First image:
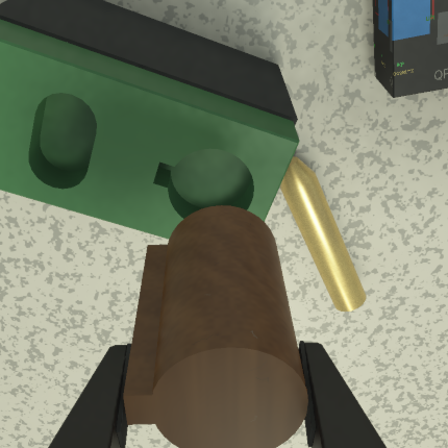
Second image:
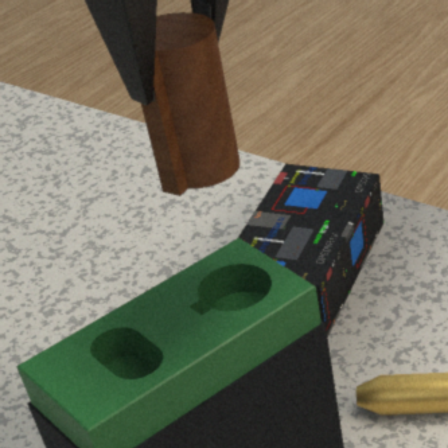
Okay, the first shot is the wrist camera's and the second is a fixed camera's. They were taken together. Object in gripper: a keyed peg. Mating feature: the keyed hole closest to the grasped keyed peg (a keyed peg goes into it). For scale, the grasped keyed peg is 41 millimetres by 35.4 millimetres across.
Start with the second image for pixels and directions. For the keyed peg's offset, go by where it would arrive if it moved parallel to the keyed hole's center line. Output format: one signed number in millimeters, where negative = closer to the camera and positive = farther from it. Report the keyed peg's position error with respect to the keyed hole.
8.0

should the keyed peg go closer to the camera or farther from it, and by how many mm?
closer to the camera, 8.0 mm

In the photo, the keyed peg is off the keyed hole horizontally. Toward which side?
The left side

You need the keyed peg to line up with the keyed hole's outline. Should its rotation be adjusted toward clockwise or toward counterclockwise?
It should be adjusted toward clockwise.
